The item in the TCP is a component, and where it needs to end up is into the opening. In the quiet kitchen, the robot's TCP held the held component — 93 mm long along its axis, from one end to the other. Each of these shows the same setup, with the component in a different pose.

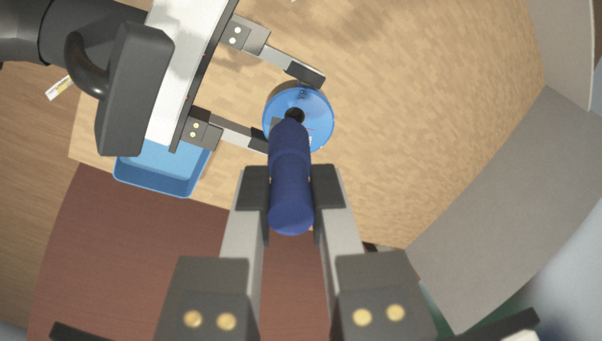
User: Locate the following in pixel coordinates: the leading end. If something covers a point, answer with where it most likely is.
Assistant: (288, 126)

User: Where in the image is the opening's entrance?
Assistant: (294, 116)

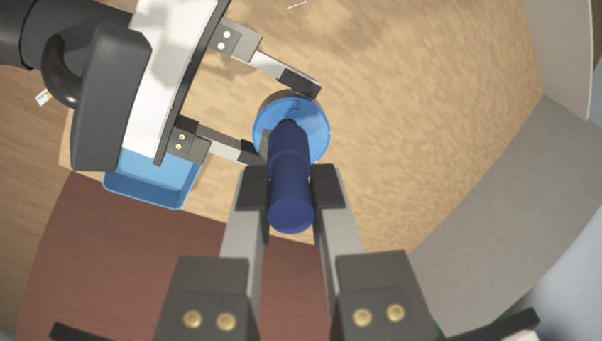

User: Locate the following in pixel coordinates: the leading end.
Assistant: (287, 129)

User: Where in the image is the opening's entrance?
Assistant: (287, 128)

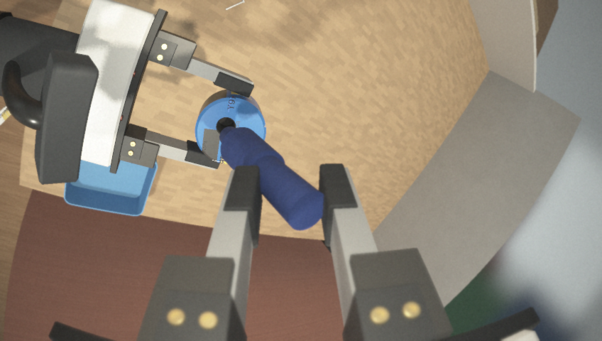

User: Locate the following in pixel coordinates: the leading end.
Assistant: (228, 135)

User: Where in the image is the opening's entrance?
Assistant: (226, 126)

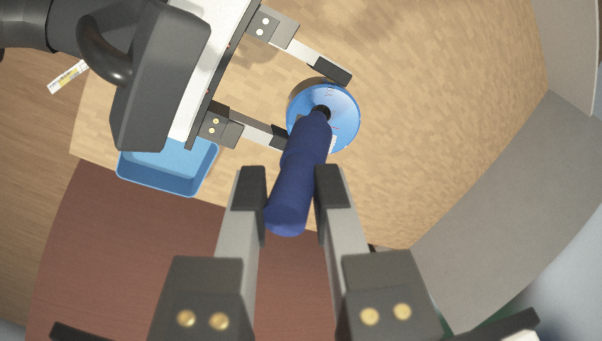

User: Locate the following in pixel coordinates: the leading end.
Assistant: (316, 119)

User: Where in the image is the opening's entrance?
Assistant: (320, 114)
